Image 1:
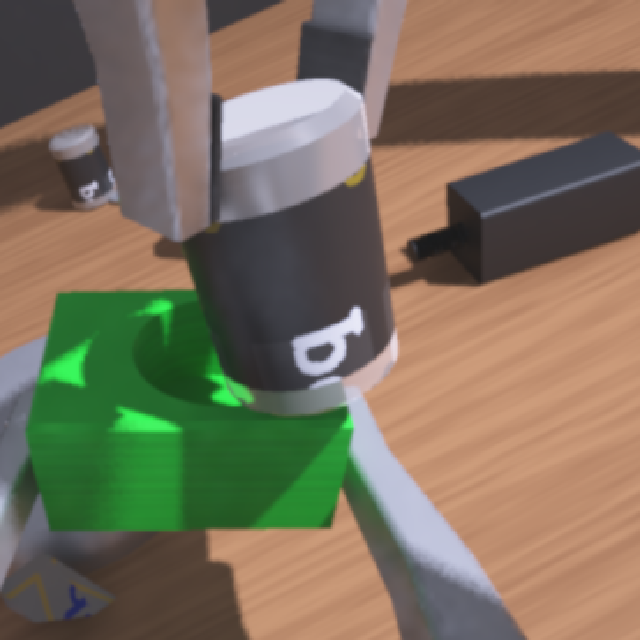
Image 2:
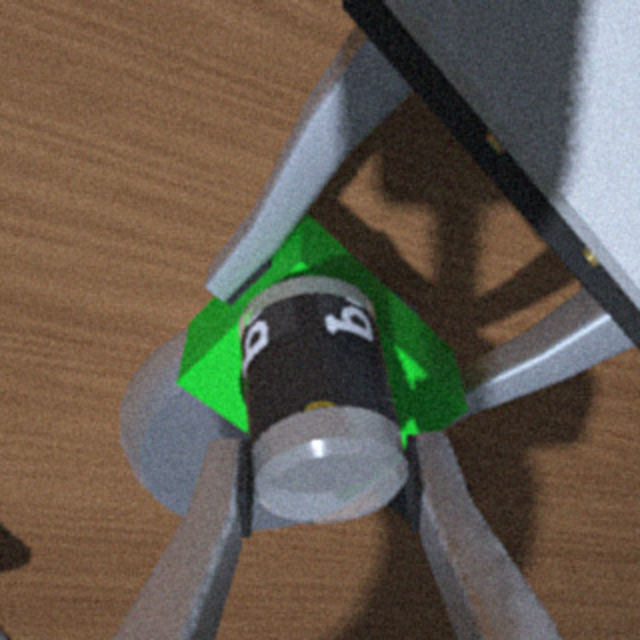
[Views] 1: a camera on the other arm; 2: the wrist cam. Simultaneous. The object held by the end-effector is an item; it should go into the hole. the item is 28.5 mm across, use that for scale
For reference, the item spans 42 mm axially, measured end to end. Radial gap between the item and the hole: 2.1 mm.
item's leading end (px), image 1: (310, 369)
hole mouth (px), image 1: (217, 347)
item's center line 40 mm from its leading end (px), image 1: (254, 129)
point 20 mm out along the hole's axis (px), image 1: (219, 255)
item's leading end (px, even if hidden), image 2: (306, 320)
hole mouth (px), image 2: (309, 385)
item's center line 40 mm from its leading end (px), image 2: (332, 482)
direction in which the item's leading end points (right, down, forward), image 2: [-0.15, -0.85, 0.51]
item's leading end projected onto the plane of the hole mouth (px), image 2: (306, 304)
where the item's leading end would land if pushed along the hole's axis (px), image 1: (306, 399)
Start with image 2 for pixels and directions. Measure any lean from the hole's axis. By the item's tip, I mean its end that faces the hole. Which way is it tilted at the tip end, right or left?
left
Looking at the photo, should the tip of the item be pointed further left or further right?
It should be pointed further right.
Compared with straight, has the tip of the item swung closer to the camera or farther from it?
closer
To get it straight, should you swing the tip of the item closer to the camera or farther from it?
farther
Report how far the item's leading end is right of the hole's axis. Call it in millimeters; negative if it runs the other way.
-0.5
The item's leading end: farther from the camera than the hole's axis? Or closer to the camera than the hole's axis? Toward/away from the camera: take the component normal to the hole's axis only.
closer
